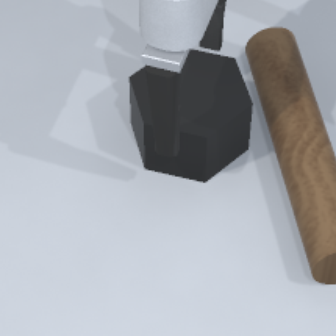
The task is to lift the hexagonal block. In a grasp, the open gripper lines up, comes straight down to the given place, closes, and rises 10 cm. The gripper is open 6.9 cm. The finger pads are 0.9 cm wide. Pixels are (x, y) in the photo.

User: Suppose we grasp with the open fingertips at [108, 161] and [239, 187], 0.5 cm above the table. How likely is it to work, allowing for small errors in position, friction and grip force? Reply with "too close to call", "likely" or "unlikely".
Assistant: too close to call
